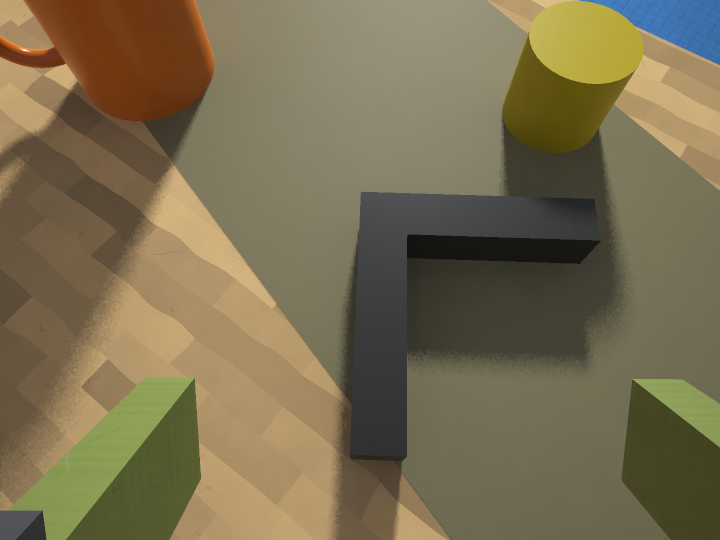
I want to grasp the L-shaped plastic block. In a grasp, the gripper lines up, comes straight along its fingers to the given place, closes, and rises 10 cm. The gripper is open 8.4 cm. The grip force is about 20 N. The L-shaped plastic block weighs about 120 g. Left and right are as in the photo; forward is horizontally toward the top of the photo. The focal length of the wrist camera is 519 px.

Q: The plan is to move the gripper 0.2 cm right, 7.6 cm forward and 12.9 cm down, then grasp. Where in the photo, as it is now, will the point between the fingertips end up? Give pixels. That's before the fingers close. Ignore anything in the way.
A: (385, 298)

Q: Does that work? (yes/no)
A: yes

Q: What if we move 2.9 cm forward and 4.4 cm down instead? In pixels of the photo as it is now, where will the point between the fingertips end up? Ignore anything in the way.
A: (394, 345)

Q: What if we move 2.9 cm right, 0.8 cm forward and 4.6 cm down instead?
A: (496, 416)

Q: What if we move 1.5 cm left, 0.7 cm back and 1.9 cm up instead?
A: (326, 457)

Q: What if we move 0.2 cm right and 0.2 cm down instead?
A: (418, 427)

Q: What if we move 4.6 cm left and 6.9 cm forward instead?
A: (219, 142)

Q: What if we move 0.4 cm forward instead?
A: (410, 406)

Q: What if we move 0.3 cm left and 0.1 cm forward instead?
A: (397, 423)
